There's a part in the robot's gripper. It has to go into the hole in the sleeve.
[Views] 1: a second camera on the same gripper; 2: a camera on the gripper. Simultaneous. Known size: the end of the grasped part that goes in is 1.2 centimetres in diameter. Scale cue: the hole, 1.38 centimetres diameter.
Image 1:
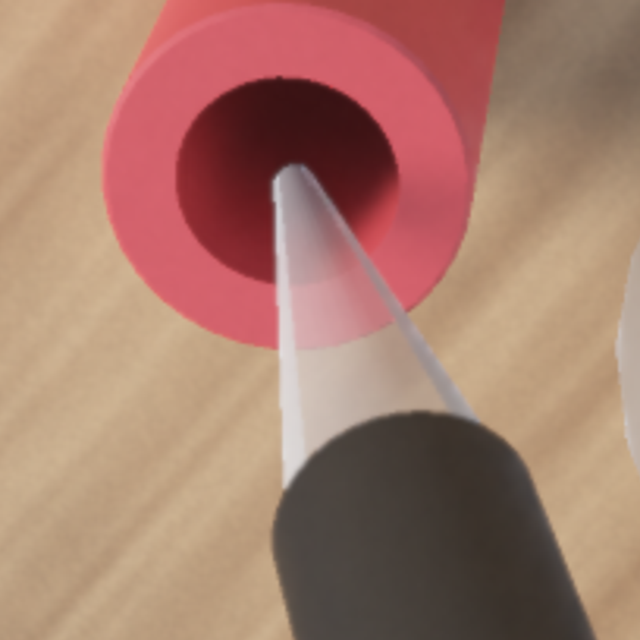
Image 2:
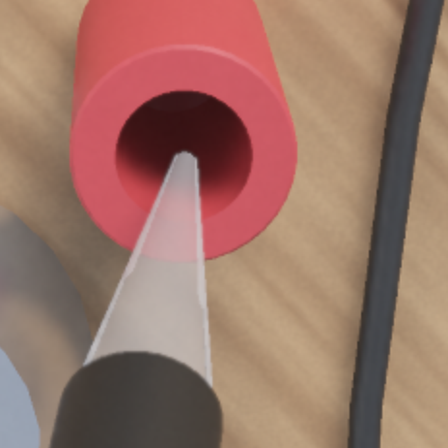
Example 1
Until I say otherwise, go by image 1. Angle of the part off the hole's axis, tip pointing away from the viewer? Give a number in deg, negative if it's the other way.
-1
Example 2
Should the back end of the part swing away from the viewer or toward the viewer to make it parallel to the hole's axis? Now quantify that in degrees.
Toward, 1°
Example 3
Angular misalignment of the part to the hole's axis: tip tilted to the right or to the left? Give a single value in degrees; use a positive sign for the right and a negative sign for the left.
-15
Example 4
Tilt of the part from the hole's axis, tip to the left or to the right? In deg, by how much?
Left, 15°
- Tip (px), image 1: (294, 182)
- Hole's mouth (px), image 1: (287, 182)
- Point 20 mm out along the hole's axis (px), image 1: (248, 306)
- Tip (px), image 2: (185, 162)
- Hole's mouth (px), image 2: (184, 156)
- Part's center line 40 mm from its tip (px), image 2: (142, 407)
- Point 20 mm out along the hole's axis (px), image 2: (191, 222)
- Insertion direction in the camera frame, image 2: [-0.07, -0.34, 0.94]
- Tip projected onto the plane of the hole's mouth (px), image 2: (184, 161)
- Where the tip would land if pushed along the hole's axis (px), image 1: (295, 180)
